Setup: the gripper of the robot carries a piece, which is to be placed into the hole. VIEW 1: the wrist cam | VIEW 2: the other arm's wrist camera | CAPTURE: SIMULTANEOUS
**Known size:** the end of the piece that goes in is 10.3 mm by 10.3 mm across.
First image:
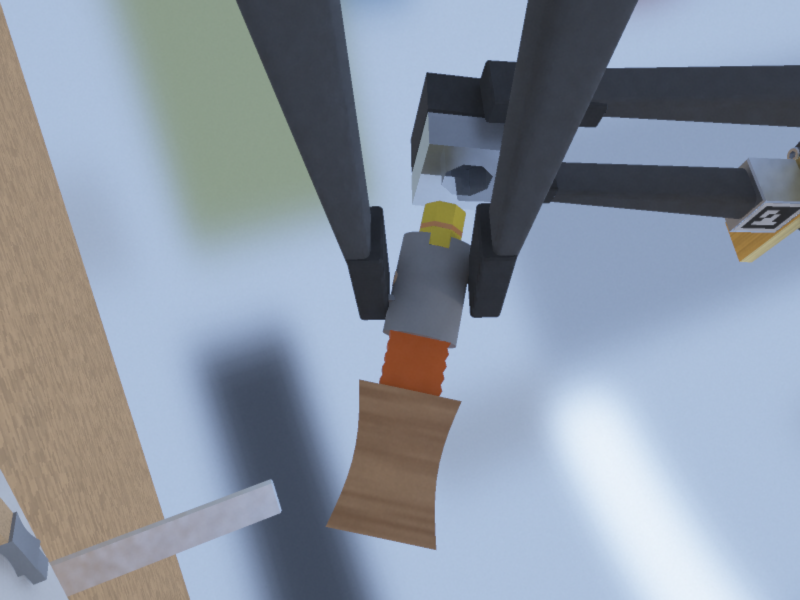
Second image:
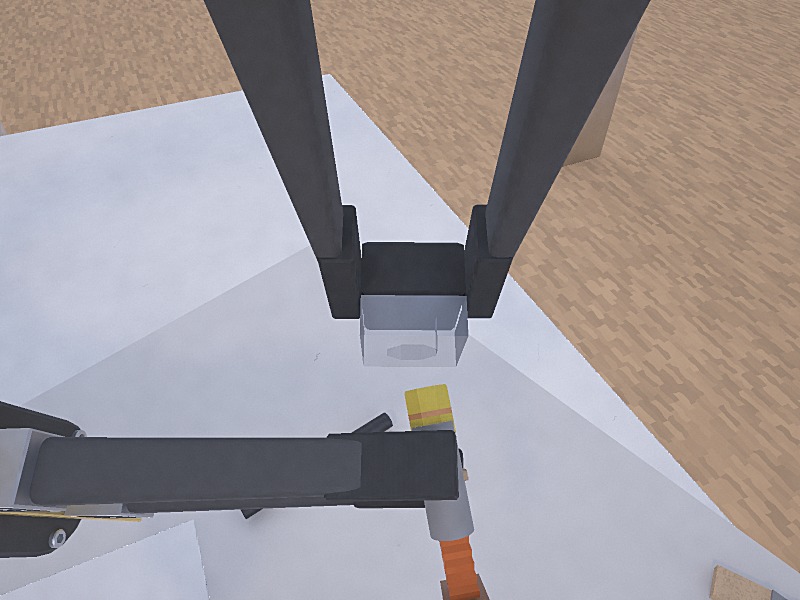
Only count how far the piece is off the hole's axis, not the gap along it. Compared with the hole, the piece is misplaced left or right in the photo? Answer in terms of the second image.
Right
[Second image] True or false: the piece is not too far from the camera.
False
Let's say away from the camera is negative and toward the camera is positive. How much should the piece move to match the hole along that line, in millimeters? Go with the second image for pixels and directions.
+5 mm
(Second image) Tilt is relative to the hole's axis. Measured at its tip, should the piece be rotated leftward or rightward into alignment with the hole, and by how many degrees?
Rightward, 10°
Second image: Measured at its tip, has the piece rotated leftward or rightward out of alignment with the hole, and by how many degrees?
Leftward, 10°
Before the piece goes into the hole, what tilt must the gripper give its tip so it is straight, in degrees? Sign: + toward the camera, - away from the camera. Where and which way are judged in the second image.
-11°
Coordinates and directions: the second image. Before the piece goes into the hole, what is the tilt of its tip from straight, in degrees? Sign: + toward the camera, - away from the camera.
+11°
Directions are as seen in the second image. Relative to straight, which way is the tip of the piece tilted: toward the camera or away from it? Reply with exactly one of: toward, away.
toward
